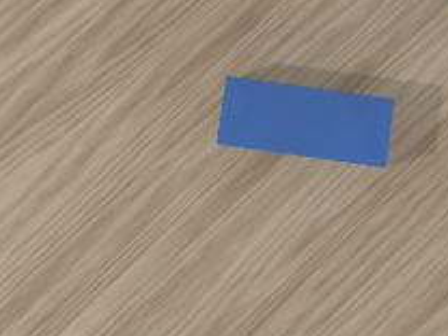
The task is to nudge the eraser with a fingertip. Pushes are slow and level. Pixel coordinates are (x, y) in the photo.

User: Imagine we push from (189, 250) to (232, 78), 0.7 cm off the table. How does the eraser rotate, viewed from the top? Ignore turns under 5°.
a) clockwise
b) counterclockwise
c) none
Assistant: a
